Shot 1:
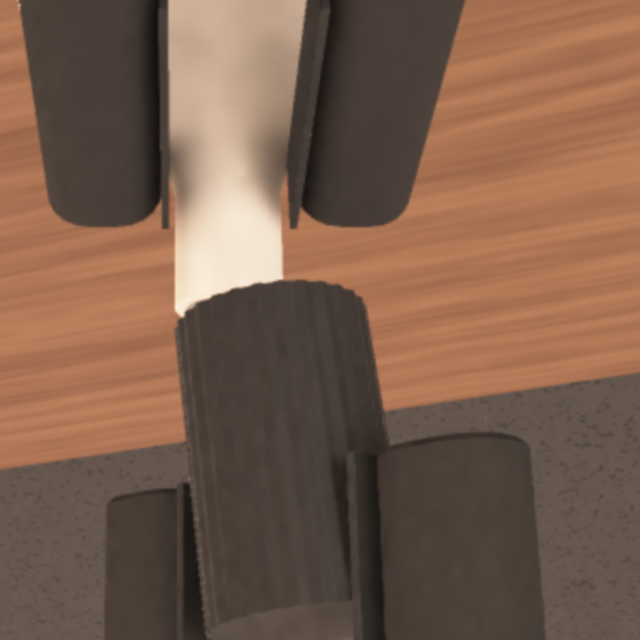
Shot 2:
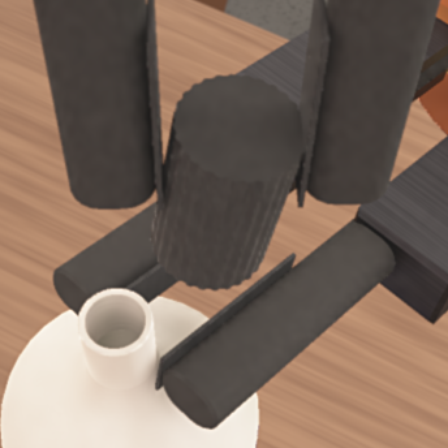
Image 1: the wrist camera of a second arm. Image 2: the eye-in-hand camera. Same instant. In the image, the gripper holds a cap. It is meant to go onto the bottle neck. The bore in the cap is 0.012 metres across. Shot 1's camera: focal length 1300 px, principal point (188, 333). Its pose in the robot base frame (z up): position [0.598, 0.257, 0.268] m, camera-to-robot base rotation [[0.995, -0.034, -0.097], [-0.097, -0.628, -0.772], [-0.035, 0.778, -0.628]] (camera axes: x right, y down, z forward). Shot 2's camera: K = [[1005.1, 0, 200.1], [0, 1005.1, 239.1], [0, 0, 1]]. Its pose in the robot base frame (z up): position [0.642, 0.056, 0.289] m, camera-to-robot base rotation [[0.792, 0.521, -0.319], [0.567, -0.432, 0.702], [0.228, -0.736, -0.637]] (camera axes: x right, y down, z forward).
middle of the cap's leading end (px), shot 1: (270, 321)
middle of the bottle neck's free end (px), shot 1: (229, 310)
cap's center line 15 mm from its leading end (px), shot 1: (291, 477)
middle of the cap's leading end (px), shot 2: (208, 239)
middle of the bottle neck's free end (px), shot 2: (115, 321)
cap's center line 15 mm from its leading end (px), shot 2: (224, 183)
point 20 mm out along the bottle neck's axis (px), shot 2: (104, 254)
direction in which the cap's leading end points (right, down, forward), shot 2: [-0.14, 0.53, 0.84]
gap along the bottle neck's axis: 6.8 mm
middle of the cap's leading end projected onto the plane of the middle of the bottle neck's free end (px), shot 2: (208, 262)
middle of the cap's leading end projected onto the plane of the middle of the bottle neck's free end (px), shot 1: (268, 252)
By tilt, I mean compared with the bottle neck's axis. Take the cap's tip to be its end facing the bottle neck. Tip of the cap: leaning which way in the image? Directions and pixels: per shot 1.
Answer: Left
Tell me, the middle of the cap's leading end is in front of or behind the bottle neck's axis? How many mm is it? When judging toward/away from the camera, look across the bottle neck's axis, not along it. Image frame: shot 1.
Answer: 17.2 mm in front
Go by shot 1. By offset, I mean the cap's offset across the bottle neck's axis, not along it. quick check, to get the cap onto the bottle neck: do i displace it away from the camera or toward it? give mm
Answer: away from the camera, 17.2 mm
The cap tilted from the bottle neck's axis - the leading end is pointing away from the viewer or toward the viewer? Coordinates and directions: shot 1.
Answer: away
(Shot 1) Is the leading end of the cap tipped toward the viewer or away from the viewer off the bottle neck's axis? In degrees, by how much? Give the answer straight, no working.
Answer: 6° away
